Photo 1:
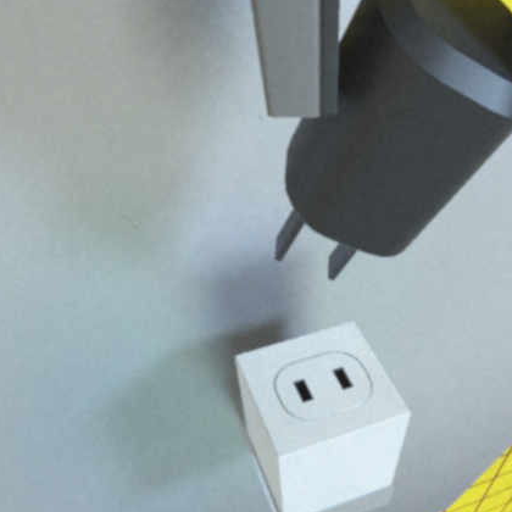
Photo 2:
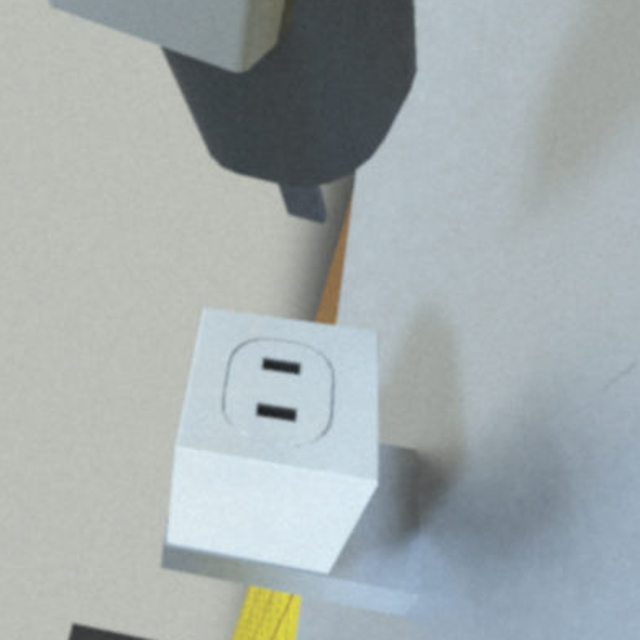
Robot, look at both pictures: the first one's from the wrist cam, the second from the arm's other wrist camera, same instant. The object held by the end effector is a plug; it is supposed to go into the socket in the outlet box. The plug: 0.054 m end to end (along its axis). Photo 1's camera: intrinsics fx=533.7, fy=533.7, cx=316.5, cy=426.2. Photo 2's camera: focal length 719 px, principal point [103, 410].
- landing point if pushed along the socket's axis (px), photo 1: [305, 392]
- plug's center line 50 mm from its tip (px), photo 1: [451, 46]
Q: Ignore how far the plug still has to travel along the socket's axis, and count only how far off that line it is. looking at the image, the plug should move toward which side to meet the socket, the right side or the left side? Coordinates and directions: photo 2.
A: the right side
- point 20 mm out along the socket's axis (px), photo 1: [324, 337]
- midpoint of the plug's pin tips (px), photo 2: [325, 184]
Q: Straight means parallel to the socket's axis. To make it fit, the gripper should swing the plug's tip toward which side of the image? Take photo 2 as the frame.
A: Left
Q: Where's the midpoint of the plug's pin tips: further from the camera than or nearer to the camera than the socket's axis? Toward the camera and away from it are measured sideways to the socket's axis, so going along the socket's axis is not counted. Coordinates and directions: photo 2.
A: further
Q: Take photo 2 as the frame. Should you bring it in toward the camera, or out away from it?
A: In toward the camera
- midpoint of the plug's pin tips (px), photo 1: [304, 260]
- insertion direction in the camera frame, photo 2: [0.03, 0.59, 0.81]
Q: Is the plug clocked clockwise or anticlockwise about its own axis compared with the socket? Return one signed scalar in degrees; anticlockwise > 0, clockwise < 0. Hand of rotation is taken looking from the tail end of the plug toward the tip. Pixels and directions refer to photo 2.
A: -22
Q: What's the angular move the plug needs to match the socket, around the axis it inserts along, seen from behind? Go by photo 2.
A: 22 degrees counterclockwise
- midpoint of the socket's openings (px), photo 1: [323, 384]
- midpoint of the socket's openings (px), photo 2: [279, 388]
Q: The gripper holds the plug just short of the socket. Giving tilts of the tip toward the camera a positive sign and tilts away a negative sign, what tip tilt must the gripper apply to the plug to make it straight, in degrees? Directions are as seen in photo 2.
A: +23°
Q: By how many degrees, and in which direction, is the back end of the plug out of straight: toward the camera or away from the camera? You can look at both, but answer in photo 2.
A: 23°, toward the camera
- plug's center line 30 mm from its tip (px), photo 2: [293, 49]
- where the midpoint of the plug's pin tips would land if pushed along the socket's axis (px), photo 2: [277, 367]
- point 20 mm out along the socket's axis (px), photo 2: [296, 324]
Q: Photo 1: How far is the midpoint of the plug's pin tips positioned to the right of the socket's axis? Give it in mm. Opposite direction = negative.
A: -5.1
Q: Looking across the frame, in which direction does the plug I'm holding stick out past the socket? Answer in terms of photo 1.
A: To the left.
